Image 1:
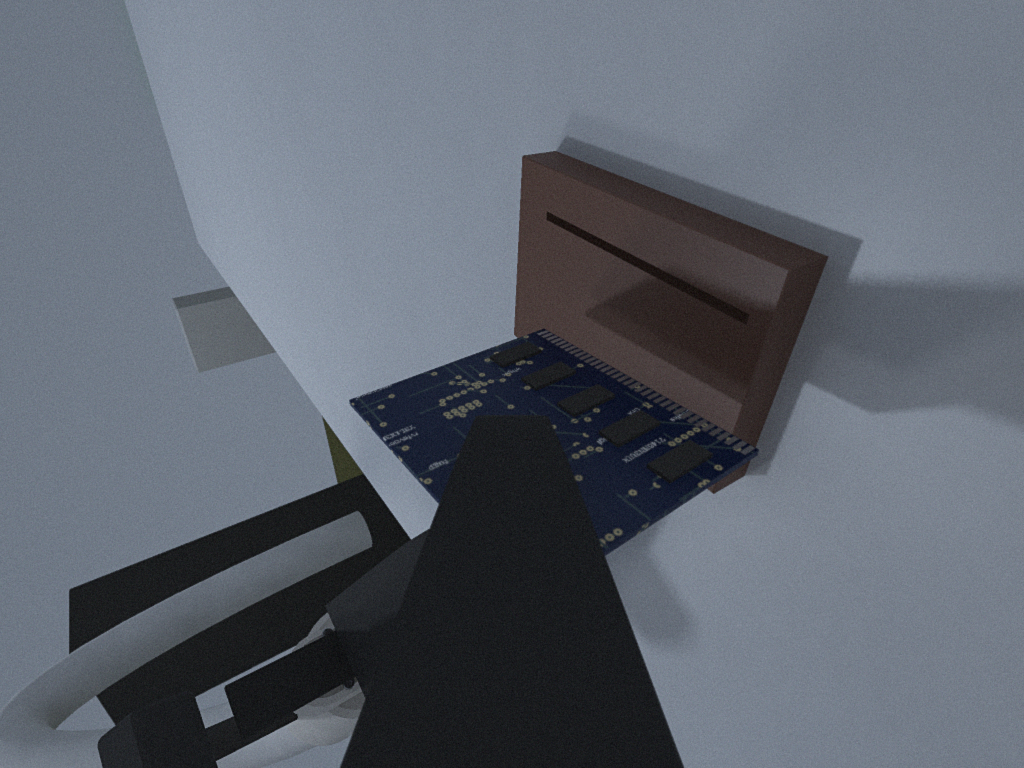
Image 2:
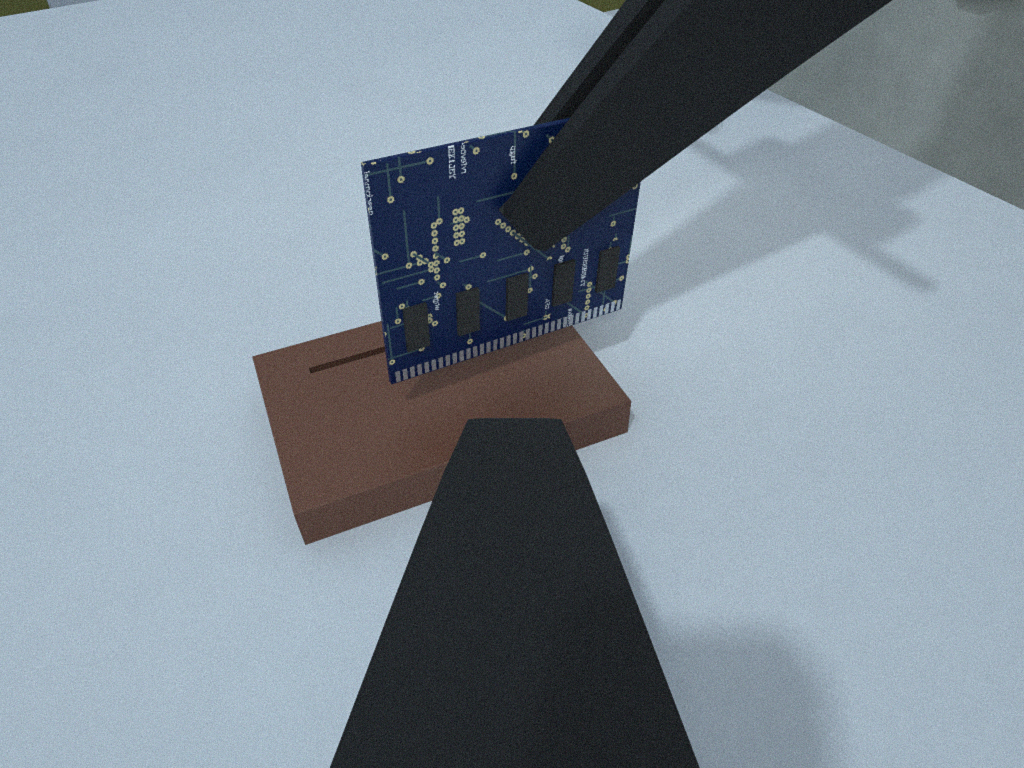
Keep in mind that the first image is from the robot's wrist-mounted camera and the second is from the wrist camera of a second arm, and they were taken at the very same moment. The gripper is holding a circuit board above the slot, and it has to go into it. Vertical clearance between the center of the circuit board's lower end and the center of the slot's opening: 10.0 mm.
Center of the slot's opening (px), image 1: [630, 259]
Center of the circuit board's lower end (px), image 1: [633, 381]
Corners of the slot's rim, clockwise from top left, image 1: [547, 211], [747, 313], [744, 323], [547, 220]
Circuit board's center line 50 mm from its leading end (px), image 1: [466, 459]
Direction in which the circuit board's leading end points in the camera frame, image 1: [0.81, -0.33, 0.49]
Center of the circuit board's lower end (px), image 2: [512, 343]
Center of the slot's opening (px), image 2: [429, 336]
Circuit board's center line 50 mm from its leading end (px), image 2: [516, 176]
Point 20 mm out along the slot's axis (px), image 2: [421, 282]
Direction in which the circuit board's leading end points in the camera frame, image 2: [-0.02, 0.73, 0.69]
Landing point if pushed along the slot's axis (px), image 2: [513, 369]
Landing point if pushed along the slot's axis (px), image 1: [661, 369]
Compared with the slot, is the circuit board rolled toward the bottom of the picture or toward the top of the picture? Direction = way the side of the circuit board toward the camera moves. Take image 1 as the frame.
Up
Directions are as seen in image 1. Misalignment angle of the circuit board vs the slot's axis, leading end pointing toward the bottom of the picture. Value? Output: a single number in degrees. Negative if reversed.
-2
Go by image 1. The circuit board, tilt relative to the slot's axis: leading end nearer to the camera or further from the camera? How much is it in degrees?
Further, 1°
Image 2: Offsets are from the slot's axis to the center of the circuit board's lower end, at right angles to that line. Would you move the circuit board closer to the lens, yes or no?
No
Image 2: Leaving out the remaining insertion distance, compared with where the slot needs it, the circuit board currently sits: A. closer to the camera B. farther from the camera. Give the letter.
A
